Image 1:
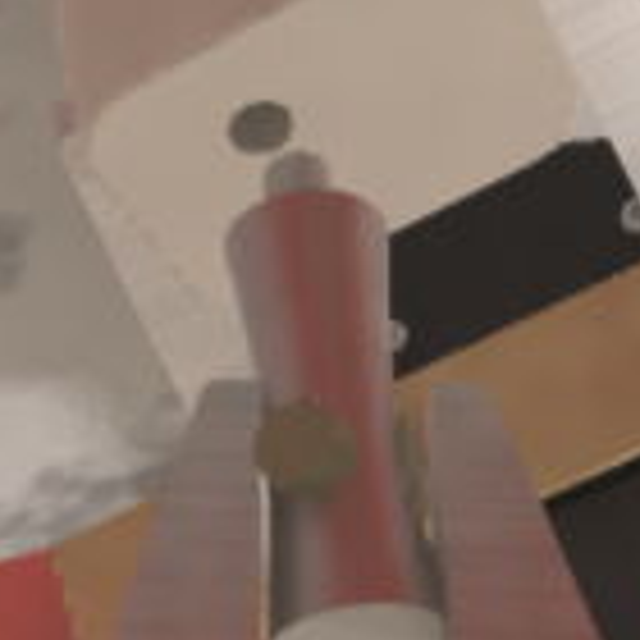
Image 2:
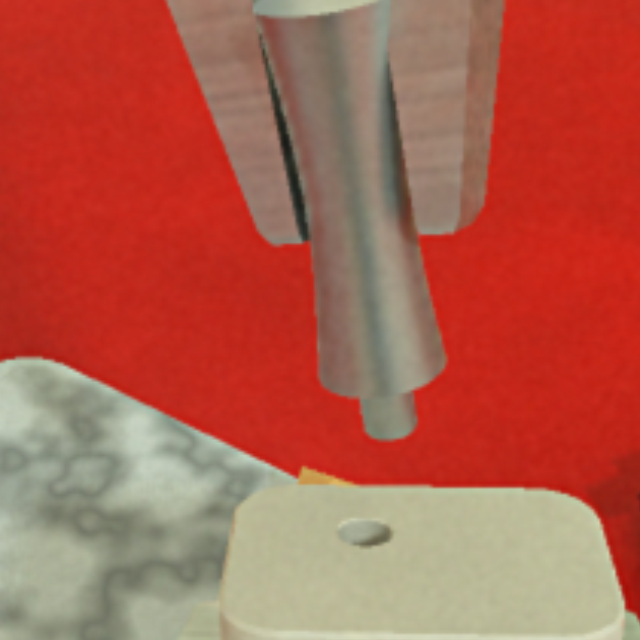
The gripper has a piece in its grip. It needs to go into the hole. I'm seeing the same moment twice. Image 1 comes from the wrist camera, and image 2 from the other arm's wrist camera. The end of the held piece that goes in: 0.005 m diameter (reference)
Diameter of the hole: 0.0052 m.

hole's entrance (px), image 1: (260, 128)
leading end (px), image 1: (296, 172)
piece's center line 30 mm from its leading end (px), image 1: (346, 538)
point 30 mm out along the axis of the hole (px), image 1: (352, 421)
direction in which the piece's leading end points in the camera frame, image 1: [-0.06, -0.81, 0.59]
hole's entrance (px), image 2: (364, 531)
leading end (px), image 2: (391, 427)
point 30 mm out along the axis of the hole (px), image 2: (371, 215)
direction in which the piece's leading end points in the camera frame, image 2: [0.15, 0.79, 0.59]
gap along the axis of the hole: 9.5 mm
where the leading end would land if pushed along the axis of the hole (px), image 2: (388, 516)
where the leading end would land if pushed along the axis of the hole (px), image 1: (268, 90)
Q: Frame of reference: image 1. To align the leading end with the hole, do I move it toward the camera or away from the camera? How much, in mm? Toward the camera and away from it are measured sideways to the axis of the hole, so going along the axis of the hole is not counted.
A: away, 3.4 mm
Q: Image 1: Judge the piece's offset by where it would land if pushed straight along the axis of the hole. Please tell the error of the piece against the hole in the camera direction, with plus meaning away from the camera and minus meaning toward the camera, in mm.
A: -3.4 mm
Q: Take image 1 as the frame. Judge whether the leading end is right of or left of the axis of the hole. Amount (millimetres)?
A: right, 1.5 mm
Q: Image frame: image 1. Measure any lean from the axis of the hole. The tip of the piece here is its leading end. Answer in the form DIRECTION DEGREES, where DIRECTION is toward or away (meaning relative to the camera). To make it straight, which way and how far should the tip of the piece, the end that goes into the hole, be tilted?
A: away 6.2
